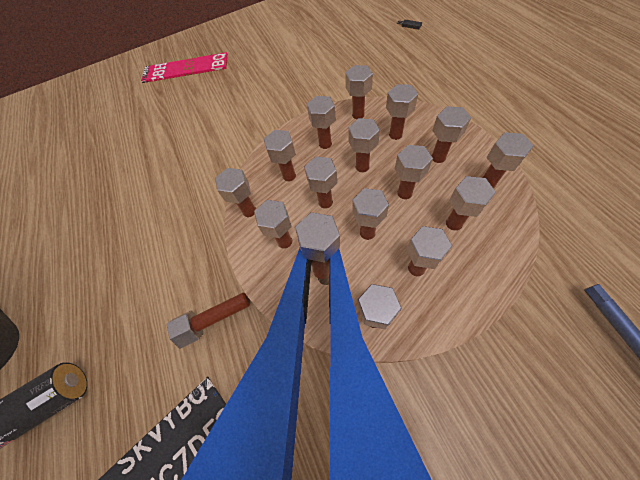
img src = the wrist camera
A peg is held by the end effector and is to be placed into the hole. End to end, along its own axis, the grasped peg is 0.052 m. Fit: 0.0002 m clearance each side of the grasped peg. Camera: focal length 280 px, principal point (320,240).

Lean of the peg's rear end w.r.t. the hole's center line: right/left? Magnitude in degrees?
Right, 4°

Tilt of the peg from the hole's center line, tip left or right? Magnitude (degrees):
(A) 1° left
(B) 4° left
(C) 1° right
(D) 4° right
B

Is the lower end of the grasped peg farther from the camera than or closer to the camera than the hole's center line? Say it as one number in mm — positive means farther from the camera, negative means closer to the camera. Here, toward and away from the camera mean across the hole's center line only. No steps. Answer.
-0.7

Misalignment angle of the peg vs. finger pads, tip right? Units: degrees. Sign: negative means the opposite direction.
0
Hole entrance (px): (326,277)
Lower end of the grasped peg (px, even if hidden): (321,271)
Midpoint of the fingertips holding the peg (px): (320,250)
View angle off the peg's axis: 21°
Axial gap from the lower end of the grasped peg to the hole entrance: 14.6 mm
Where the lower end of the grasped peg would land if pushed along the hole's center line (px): (324,278)
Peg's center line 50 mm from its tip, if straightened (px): (310,234)
